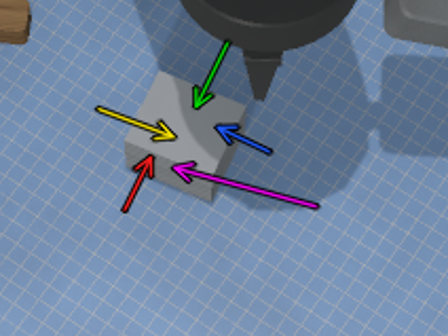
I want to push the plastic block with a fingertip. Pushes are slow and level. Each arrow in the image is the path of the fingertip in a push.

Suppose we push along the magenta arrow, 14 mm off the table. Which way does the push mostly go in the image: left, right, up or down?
left

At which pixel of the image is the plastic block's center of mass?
(185, 136)

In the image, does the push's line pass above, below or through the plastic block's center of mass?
Below it

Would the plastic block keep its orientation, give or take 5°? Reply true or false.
false
